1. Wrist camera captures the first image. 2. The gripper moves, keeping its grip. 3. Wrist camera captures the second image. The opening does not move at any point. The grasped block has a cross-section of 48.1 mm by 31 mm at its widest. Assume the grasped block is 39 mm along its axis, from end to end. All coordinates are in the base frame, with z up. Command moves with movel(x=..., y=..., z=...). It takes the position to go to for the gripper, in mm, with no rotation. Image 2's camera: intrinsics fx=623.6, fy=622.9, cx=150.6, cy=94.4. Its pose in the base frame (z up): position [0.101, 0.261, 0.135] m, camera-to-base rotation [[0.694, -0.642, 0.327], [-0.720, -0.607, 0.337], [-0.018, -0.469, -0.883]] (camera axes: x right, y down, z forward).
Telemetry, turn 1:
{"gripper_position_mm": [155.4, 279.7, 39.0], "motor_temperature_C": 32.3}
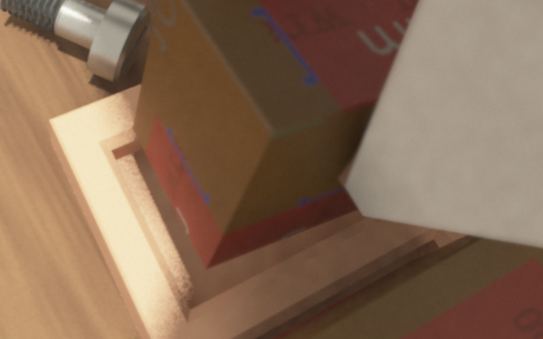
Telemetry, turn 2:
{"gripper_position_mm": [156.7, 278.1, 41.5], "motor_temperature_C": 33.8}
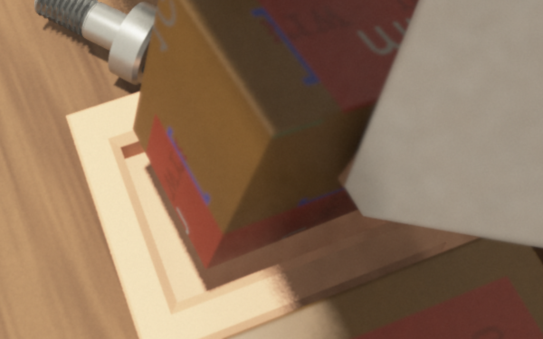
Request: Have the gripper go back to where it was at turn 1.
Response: movel(x=155.4, y=279.7, z=39.0)
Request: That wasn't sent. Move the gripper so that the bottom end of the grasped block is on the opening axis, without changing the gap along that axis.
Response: movel(x=155.7, y=278.7, z=41.5)
